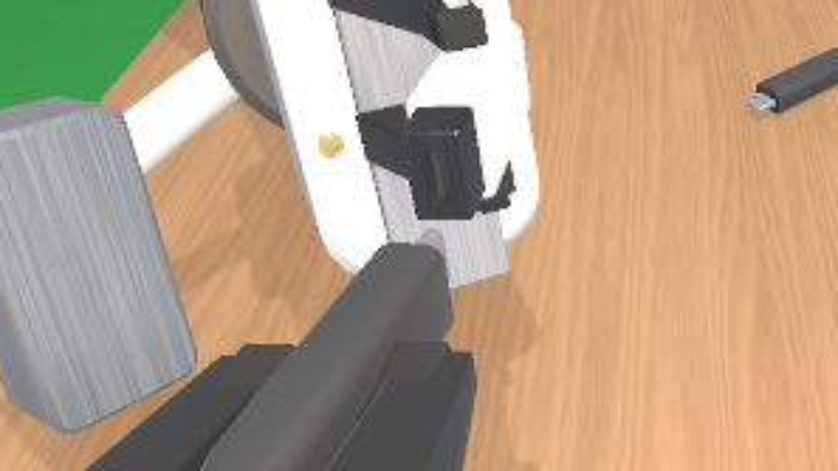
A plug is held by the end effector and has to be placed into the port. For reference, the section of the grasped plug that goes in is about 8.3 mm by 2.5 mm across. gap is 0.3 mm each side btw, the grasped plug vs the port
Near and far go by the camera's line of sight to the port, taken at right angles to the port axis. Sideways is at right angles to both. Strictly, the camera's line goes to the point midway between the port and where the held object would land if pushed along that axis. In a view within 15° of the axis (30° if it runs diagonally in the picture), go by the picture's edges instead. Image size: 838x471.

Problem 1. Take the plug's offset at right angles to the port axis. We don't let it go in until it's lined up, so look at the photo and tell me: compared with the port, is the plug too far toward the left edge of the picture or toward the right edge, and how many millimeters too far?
Toward the right edge, 4.4 mm

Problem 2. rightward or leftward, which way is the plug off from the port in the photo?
rightward

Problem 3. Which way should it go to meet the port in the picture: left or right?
Left

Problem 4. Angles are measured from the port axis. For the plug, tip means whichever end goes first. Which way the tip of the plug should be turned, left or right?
It should be turned to the left.

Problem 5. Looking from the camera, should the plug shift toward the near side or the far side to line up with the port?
Near side

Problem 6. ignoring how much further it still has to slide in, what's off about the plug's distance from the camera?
it's too far
